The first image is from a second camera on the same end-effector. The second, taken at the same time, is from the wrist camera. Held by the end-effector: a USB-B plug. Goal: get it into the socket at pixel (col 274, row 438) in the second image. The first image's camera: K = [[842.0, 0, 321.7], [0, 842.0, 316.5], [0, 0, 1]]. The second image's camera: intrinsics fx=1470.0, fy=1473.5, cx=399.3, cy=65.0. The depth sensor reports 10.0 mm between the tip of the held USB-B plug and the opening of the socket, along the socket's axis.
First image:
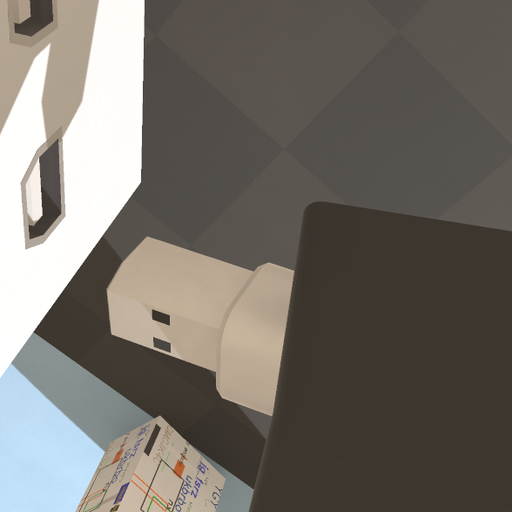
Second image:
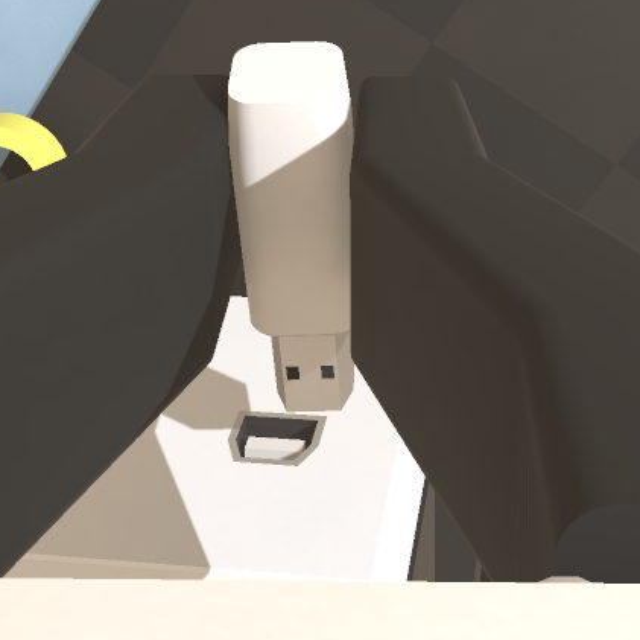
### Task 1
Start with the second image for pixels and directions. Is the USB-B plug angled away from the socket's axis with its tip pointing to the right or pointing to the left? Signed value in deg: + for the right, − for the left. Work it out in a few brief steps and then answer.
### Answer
Tip at (315, 387)
30 mm back along its center line: (294, 156)
If it were straight, that would be at (307, 124)
The difference has a component of 15.1 px to the left
At about 10.43 px/mm, that's 15.1 / 10.43 = 1.4 mm
Its rear end leans asin(1.4 / 30) = 3° that way, so its tip points to the right
Answer: +3
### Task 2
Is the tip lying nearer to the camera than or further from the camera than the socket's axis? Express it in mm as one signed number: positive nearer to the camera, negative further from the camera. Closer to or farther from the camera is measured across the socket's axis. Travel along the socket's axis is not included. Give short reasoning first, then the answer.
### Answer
The second image: tip at (315, 387), socket at (274, 438)
The first image: tip at (127, 289), socket at (44, 193)
Let g be the gap along the axis, d the offset away from the second image's camera, and s the offset to the right in the second image
s ≈ 4.6 mm
In the second image it looks 4.9 mm out along the axis: 0.82 g + 0.57 d - 0.01 s = 4.9
In the first image it looks 7.4 mm across the axis (down is positive): -0.69 d + 0.72 s = 7.4
Solving: g = 10.2 mm, d = -5.9 mm
Answer: +5.9
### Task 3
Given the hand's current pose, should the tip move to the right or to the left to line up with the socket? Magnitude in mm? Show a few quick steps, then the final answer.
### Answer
Tip at (315, 387), socket at (274, 438)
Gap along the axis ≈ 10.0 mm
Pushed straight in, it lands at (318, 467)
Its miss has a component of 42.7 px to the right
Scale that way ≈ 9.18 px/mm
Offset = 42.7 / 9.18 = 4.7 mm
Answer: left, 4.7 mm
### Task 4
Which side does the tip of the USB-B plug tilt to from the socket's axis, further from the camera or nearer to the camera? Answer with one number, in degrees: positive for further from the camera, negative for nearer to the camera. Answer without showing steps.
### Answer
+12
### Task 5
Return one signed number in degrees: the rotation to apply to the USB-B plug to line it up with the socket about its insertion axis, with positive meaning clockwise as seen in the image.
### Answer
7
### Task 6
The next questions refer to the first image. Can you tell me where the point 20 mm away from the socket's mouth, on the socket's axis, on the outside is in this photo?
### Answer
(245, 234)
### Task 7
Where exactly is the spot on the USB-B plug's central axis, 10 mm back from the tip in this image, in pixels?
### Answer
(221, 321)
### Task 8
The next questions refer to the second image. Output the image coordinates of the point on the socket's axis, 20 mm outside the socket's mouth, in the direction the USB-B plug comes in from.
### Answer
(267, 278)
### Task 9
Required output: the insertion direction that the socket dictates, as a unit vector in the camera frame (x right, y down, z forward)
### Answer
[0.01, 0.94, 0.35]
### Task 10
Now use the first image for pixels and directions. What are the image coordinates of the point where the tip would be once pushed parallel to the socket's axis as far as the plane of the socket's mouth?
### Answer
(27, 268)
